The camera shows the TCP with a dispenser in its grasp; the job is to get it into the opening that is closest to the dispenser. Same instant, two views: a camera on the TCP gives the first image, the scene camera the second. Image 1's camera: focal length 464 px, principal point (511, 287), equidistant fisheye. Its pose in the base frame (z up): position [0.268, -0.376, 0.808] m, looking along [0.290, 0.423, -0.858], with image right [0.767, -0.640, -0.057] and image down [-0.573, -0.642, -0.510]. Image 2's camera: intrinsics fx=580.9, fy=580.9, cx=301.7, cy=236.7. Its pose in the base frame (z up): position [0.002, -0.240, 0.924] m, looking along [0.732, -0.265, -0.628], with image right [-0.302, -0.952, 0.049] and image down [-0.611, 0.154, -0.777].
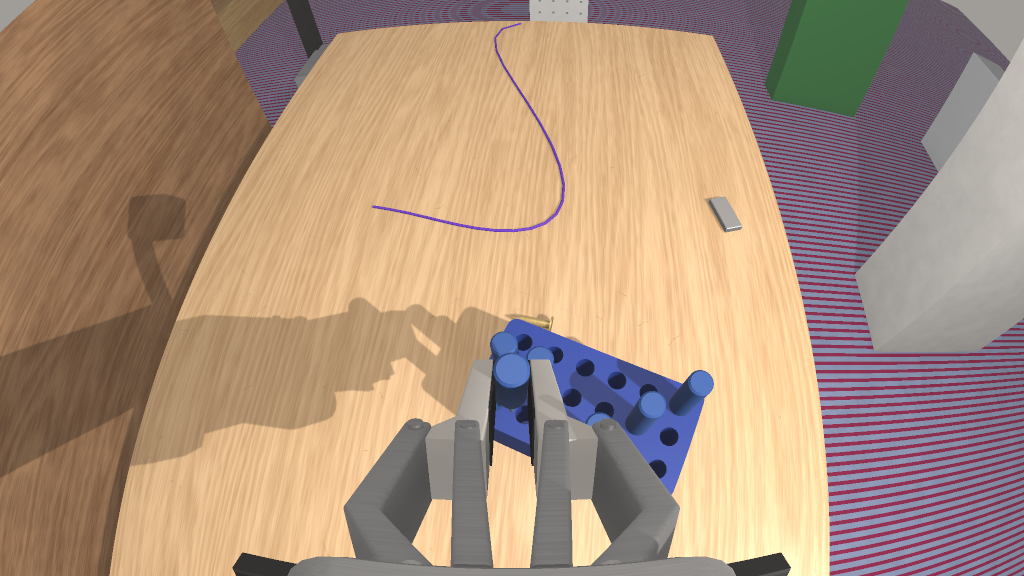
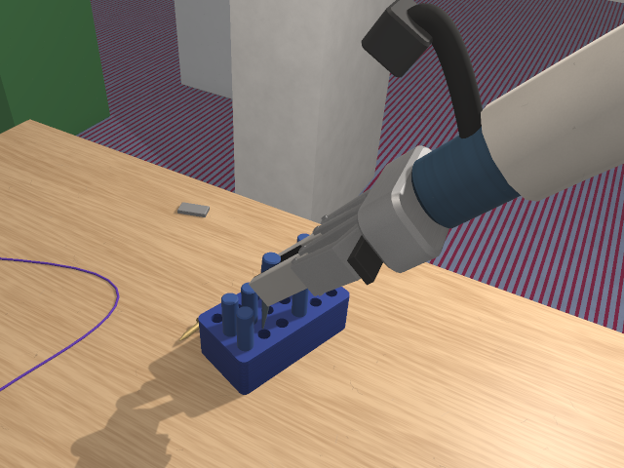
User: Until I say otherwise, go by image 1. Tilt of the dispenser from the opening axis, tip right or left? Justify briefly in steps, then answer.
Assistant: Tip at (511, 410)
50 mm back along its center line: (511, 385)
If it were straight, that would be at (504, 377)
The difference has a component of 7.1 px right
At about 2.51 px/mm, that's 7.1 / 2.51 = 2.8 mm
Its rear end leans asin(2.8 / 50) = 3° that way, so its tip points left
So: Left
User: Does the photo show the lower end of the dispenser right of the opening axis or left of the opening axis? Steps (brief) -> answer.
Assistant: Tip at (511, 410), opening at (524, 414)
Gap along the axis ≈ 13.8 mm
Pushed straight in, it lands at (513, 417)
Its miss has a component of 11.8 px left
Scale that way ≈ 1.9 px/mm
Offset = 11.8 / 1.9 = 6.2 mm
So: Left
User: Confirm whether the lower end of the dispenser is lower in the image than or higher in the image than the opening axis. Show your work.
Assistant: Tip at (511, 410), opening at (524, 414)
Gap along the axis ≈ 13.8 mm
Pushed straight in, it lands at (513, 417)
Its miss has a component of 2.9 px down in the image
Scale that way ≈ 1.82 px/mm
Offset = 2.9 / 1.82 = 1.6 mm
So: Lower
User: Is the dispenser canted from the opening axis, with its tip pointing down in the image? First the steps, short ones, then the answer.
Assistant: Tip at (511, 410)
50 mm back along its center line: (511, 385)
If it were straight, that would be at (504, 377)
The difference has a component of 7.5 px down in the image
At about 2.36 px/mm, that's 7.5 / 2.36 = 3.2 mm
Its rear end leans asin(3.2 / 50) = 4° that way, so its tip points up in the image
So: No
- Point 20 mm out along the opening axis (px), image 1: (523, 404)
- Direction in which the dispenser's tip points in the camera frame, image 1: [0.00, 0.46, 0.89]
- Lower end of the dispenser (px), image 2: (262, 328)
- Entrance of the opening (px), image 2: (264, 334)
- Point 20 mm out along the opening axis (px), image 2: (264, 316)
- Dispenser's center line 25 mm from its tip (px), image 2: (265, 305)
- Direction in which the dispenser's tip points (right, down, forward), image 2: [-0.13, 0.79, 0.60]
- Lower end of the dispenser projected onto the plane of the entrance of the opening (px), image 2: (262, 340)
